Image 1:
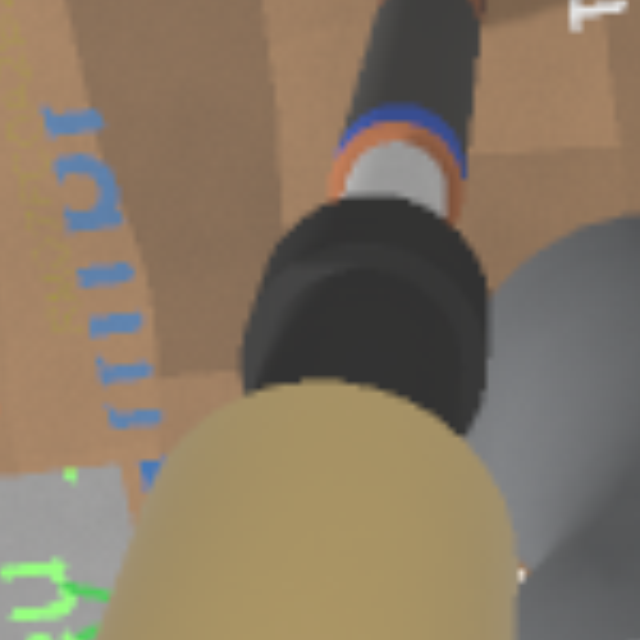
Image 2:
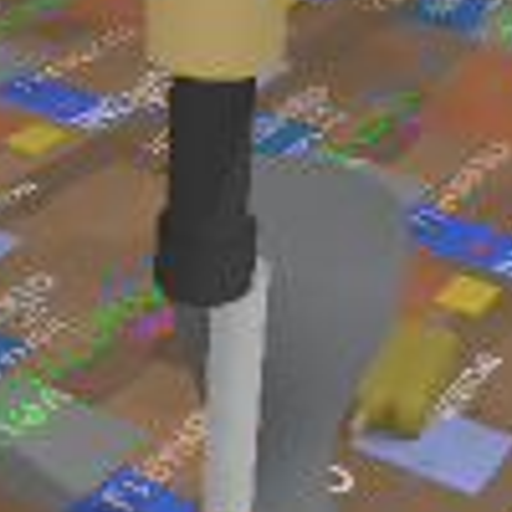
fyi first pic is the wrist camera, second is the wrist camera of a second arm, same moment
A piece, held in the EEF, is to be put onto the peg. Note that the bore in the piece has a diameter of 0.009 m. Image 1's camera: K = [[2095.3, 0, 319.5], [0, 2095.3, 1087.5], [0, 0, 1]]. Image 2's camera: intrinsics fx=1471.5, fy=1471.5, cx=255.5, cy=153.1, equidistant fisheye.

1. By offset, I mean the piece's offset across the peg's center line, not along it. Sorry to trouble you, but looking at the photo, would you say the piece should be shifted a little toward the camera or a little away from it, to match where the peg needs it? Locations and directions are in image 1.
away
